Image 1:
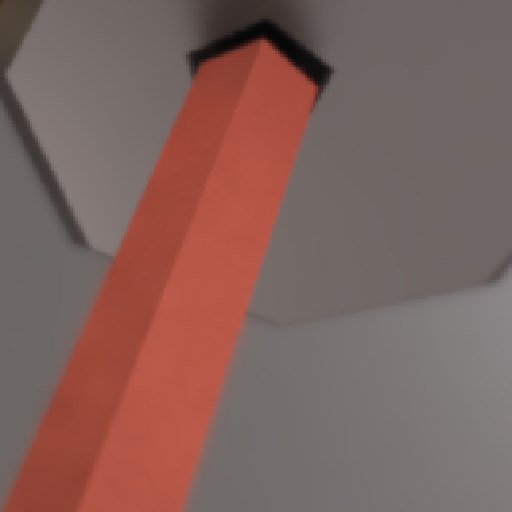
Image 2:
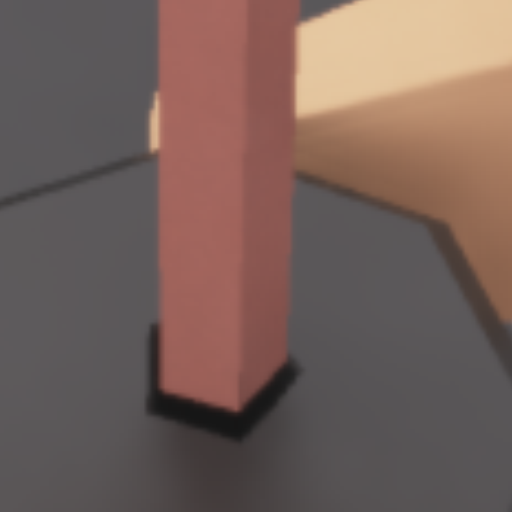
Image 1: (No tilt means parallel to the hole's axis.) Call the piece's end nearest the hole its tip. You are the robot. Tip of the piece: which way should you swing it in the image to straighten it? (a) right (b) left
b
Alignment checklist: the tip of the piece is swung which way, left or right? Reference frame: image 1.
right
